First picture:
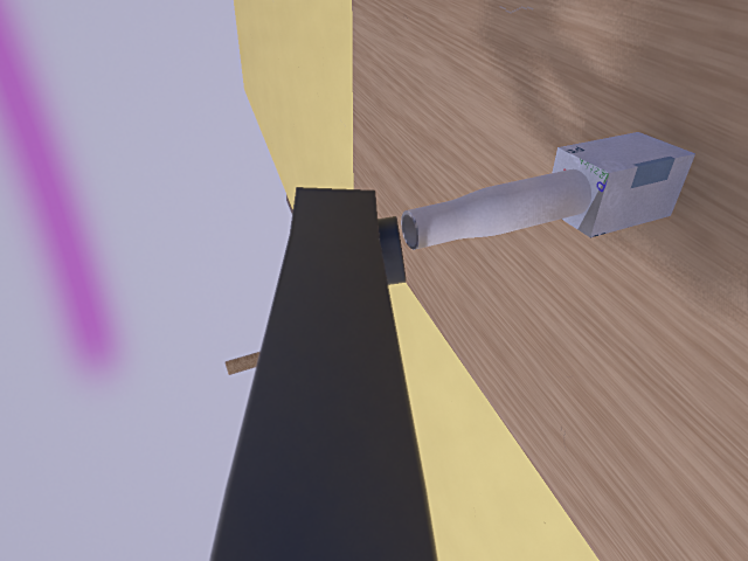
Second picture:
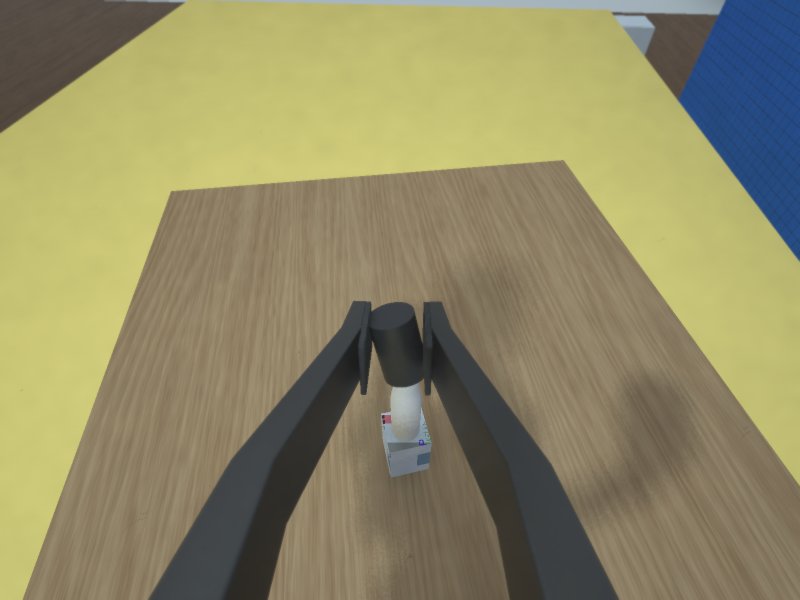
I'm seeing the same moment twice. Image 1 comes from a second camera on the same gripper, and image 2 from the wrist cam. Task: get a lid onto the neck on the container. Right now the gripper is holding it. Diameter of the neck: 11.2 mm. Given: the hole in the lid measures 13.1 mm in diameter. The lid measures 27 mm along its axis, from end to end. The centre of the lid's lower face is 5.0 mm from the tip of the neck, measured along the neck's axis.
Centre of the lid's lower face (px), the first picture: [401, 249]
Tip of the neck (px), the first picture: [409, 230]
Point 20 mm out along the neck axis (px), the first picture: [341, 246]
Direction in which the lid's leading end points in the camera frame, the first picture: [0.99, -0.15, -0.05]
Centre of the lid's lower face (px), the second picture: [406, 372]
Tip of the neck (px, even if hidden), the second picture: [406, 366]
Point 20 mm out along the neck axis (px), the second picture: [406, 338]
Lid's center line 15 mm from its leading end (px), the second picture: [397, 342]
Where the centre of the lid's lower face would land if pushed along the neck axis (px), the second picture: [405, 379]
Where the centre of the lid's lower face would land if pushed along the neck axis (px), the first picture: [418, 245]
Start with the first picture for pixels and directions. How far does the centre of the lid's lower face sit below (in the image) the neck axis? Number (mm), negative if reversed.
4
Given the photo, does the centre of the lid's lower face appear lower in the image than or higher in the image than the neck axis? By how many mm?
4 mm lower
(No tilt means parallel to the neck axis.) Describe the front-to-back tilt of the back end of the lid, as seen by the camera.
Leaning away from the camera
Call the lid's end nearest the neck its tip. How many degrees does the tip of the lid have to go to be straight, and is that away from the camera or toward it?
21°, away from the camera
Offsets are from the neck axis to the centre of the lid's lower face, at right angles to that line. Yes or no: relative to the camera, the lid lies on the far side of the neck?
No
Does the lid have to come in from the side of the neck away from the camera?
No
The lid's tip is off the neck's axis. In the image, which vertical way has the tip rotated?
Down
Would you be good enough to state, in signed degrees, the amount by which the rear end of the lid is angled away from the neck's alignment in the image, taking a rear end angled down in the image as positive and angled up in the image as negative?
-5°
